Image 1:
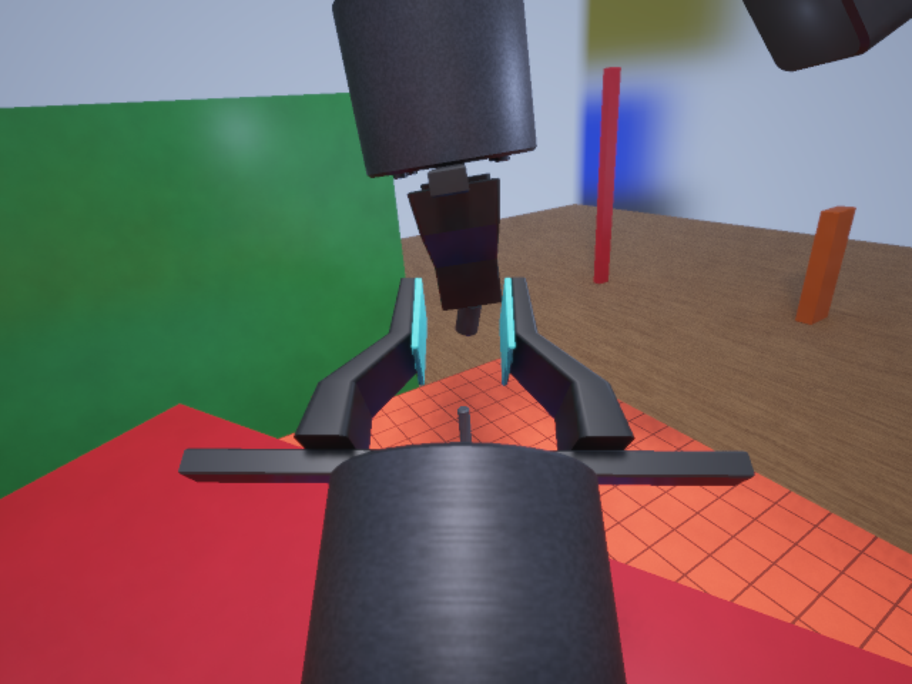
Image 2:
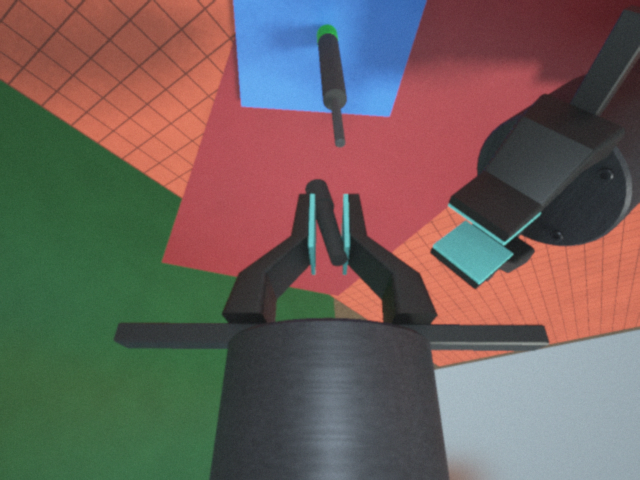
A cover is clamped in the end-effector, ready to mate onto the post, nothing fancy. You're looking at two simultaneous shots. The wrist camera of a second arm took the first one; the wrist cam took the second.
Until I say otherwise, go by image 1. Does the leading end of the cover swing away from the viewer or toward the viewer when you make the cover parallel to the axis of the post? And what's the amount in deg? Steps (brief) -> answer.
If it were straight, the cover would be seen about 66° from end-on
It's seen about 58° from end-on
Its tail end leans 66 - 58 = 8° toward the viewer, so its leading end points away from the viewer
So: toward, 8°
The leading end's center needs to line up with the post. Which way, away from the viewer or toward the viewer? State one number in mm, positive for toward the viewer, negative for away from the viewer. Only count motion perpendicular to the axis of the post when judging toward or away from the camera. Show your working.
Image 1: leading end at (466, 330), post at (463, 408)
Image 2: leading end at (316, 188), post at (340, 144)
Let g be the gap along the axis, d the offset away from image 1's camera, and s the offset to the right in image 1
s ≈ 3.7 mm
In image 1 it looks 31.5 mm out along the axis: 0.84 g + 0.54 d - 0.01 s = 31.5
In image 2 it looks -11.9 mm across the axis (right is positive): -1.0 d + 0.1 s = -11.9
Solving: g = 29.7 mm, d = 12.3 mm
So: 12.3
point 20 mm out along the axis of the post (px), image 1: (459, 365)
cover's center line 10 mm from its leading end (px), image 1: (469, 309)
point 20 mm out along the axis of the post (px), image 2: (344, 175)
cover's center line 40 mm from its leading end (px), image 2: (338, 258)
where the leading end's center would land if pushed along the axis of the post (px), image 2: (313, 139)
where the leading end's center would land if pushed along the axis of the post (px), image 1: (470, 392)
